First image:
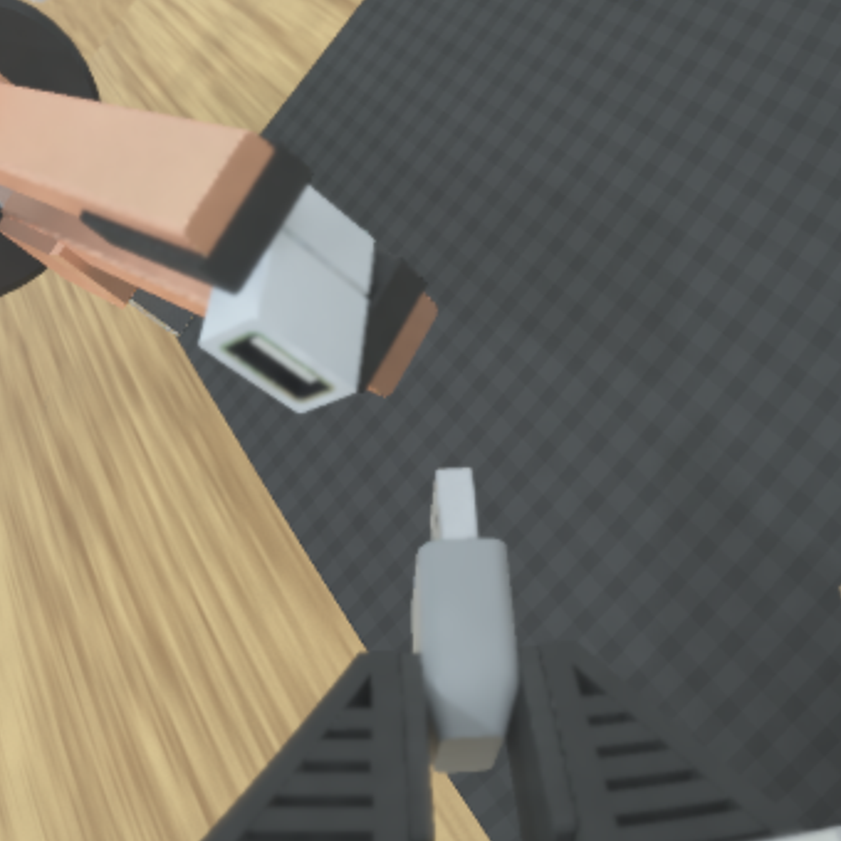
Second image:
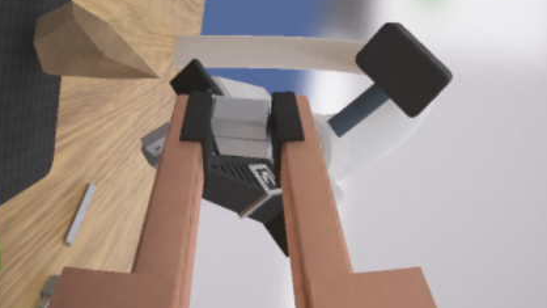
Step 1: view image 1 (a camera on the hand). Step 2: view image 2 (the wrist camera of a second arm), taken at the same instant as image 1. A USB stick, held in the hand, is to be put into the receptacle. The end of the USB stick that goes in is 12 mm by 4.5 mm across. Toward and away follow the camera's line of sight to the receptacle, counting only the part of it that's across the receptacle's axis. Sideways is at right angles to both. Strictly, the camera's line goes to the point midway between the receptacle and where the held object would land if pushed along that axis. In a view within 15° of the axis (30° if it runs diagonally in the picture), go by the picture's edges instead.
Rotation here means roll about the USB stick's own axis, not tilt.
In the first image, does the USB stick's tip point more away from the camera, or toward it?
away
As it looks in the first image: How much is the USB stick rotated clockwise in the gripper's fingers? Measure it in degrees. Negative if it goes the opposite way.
0.0
